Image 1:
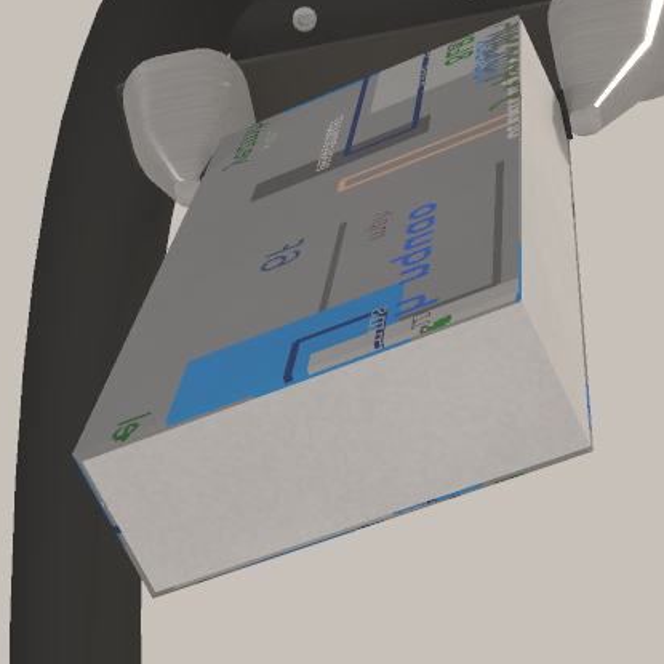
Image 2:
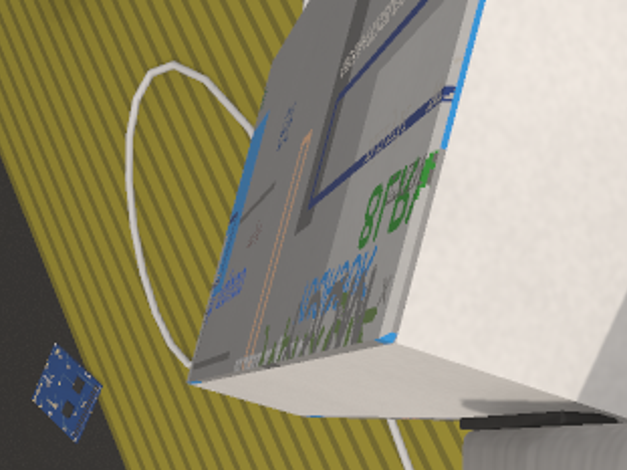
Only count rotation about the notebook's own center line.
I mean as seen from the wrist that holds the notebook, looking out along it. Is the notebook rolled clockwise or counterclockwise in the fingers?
clockwise
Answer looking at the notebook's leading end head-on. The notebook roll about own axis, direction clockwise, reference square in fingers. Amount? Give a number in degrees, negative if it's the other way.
-13
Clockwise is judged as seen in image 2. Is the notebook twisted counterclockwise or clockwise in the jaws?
clockwise
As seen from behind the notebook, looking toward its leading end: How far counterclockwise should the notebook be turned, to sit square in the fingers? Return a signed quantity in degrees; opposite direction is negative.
13
